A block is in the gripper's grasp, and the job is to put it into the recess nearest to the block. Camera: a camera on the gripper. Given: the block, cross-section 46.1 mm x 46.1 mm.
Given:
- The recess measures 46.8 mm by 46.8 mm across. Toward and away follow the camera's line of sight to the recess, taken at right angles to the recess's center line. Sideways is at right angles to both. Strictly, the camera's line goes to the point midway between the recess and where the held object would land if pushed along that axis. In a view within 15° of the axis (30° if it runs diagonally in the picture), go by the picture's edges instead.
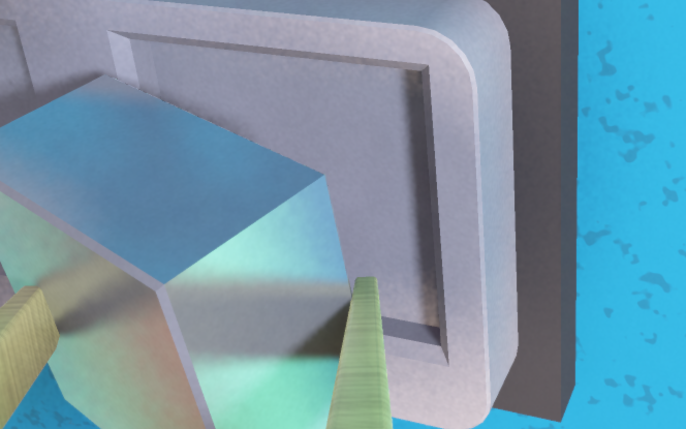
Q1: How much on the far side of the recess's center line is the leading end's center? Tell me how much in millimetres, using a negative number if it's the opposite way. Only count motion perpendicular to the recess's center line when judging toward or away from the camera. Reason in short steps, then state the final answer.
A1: Leading end at [247, 252], recess at [282, 203]
Gap along the axis ≈ 10.5 mm
Pushed straight in, it lands at [283, 214]
Its miss has a component of 7.8 px away from the camera
Scale that way ≈ 4.84 px/mm
Offset = 7.8 / 4.84 = 1.6 mm
Answer: 1.6

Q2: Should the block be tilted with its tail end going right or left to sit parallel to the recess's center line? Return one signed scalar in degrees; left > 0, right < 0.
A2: -10

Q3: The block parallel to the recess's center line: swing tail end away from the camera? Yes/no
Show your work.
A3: If it were straight, the block would be seen about 47° from end-on
It's seen about 67° from end-on
Its tail end leans 67 - 47 = 20° away from the camera, so its leading end points toward the camera
Answer: no

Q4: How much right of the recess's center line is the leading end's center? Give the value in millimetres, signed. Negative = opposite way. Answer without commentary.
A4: 1.4
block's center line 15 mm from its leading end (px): [160, 313]
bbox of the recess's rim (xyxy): [120, 43, 436, 354]
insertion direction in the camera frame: [0.33, -0.45, 0.83]
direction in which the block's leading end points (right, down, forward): [0.63, -0.48, 0.61]
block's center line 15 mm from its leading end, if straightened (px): [187, 315]
